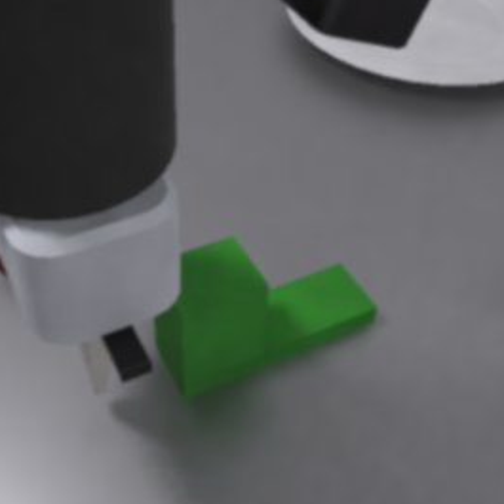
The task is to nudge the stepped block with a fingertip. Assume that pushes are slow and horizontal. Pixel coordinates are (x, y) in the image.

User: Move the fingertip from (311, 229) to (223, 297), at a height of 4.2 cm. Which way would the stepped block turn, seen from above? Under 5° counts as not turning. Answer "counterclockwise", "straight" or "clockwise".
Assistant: straight
